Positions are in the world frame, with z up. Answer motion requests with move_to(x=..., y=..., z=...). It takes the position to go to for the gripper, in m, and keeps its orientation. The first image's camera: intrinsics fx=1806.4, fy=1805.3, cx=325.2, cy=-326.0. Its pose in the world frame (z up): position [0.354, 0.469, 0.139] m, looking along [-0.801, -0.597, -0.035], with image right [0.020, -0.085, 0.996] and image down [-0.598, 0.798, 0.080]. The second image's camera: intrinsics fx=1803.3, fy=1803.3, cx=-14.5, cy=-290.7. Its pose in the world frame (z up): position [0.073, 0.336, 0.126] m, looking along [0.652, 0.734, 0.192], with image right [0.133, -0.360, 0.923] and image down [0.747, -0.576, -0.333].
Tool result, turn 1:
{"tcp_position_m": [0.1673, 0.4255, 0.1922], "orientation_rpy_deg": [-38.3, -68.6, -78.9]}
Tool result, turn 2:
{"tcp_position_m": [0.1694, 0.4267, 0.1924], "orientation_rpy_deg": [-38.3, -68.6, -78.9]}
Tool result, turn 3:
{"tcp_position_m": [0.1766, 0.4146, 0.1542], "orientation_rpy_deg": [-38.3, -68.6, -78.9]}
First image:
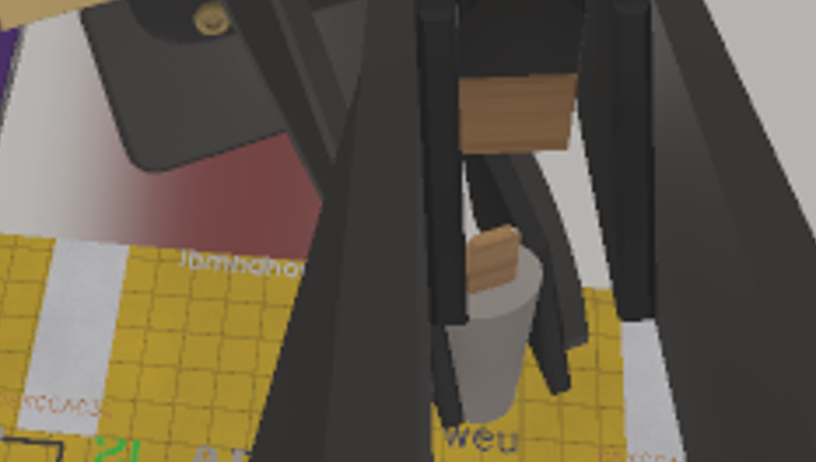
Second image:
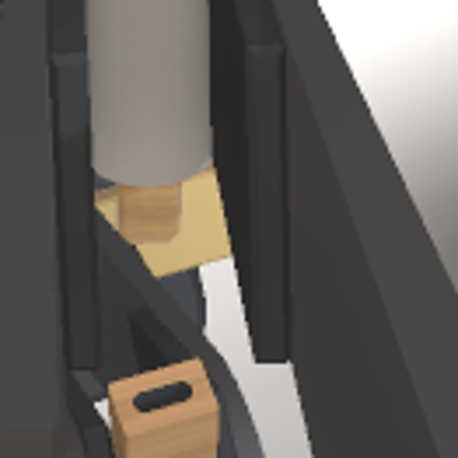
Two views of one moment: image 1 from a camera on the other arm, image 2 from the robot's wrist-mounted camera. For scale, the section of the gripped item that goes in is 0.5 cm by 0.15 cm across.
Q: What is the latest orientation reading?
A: [-38.3, -68.6, -78.9]

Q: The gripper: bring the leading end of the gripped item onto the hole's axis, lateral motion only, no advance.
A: move_to(x=0.1767, y=0.4139, z=0.1551)
